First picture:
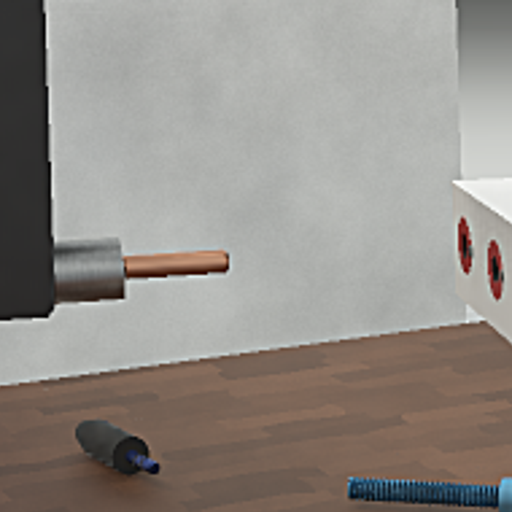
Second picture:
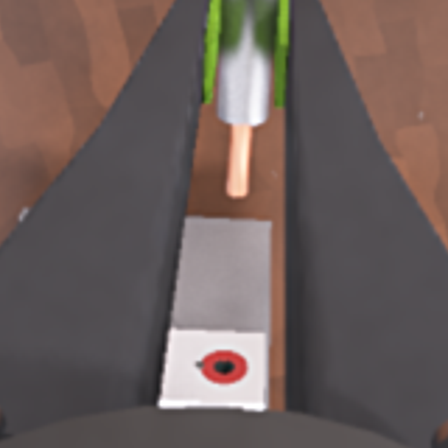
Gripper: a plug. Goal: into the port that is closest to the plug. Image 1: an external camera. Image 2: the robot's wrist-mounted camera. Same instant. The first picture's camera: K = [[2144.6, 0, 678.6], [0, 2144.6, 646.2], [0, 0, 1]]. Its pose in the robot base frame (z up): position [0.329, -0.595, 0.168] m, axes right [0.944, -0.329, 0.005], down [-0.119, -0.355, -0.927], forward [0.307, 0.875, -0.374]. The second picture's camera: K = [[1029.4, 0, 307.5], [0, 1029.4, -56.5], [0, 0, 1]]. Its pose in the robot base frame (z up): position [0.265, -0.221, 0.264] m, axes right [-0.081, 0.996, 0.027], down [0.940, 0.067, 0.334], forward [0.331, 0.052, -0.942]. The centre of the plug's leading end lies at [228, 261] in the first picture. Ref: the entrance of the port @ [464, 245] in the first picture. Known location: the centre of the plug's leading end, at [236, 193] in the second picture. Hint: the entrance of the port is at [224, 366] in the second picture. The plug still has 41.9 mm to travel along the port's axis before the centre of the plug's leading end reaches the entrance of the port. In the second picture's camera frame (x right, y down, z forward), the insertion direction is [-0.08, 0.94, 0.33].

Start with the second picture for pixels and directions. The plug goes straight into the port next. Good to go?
Yes. It's lined up and straight, so guide it straight in.
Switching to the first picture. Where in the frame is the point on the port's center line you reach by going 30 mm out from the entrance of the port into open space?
[297, 256]
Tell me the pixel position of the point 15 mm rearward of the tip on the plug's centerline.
[139, 266]
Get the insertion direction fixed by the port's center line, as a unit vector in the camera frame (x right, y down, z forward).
[0.94, -0.12, 0.31]
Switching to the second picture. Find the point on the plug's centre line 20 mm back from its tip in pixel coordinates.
[243, 101]
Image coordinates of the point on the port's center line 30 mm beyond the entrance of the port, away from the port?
[232, 245]
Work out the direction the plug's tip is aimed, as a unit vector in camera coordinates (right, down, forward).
[-0.08, 0.94, 0.33]
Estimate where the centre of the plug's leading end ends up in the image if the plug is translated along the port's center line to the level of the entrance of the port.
[225, 366]
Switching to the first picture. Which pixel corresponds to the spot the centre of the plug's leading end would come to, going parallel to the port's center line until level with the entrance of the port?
[464, 246]
